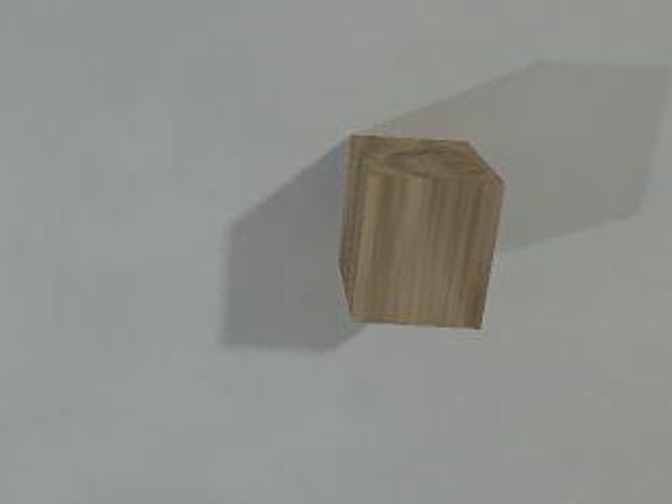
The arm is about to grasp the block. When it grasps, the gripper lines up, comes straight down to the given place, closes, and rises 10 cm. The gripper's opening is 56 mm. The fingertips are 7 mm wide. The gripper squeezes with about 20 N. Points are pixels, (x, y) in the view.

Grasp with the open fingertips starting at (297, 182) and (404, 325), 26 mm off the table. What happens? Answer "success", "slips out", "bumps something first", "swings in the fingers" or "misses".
slips out
